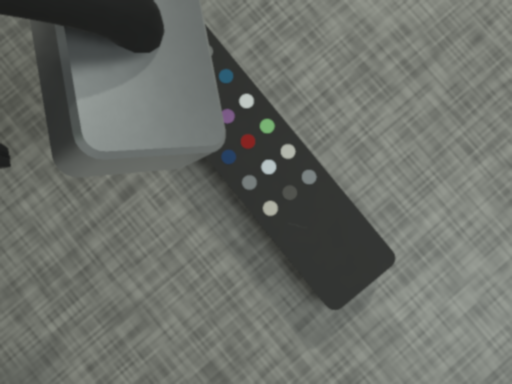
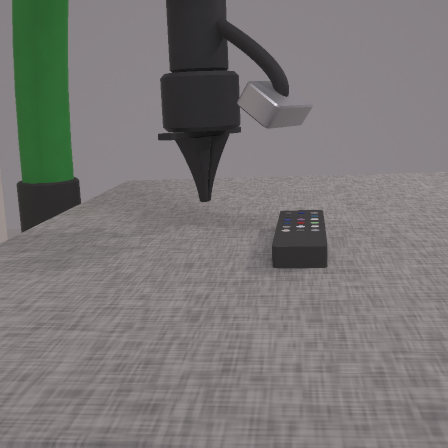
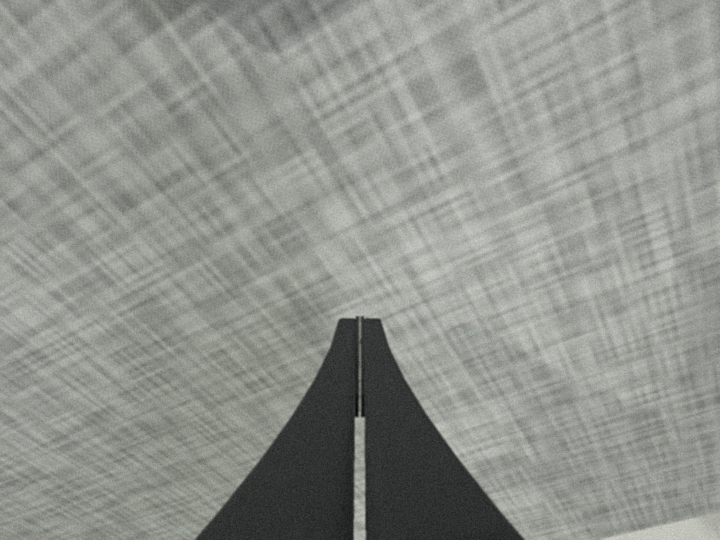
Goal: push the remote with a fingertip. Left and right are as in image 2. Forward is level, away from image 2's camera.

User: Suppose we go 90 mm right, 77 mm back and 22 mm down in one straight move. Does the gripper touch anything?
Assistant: Yes.
